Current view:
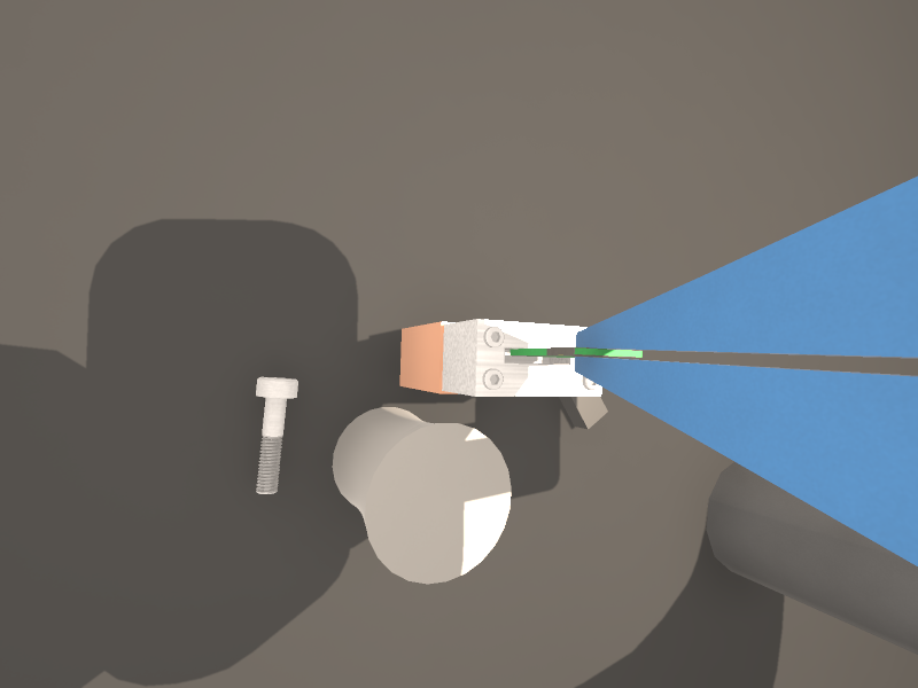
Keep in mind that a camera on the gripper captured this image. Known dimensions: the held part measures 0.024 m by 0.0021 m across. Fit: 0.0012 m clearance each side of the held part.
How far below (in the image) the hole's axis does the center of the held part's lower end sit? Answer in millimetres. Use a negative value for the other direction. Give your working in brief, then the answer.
Leading end at (540, 353), hole at (539, 356)
Gap along the axis ≈ 0.2 mm
Pushed straight in, it lands at (540, 353)
Its miss has a component of 3.0 px toward the top of the picture
Scale that way ≈ 2.99 px/mm
Offset = 3.0 / 2.99 = 1.0 mm
Final answer: -1.0
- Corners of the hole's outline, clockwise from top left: (505, 348), (571, 351), (571, 364), (505, 362)
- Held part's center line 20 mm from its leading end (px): (580, 353)
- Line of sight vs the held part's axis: 35°
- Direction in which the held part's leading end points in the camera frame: [-0.42, 0.03, 0.91]
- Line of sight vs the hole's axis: 35°
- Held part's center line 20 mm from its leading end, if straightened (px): (580, 353)
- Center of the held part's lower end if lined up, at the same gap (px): (539, 356)
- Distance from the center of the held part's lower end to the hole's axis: 1.1 mm
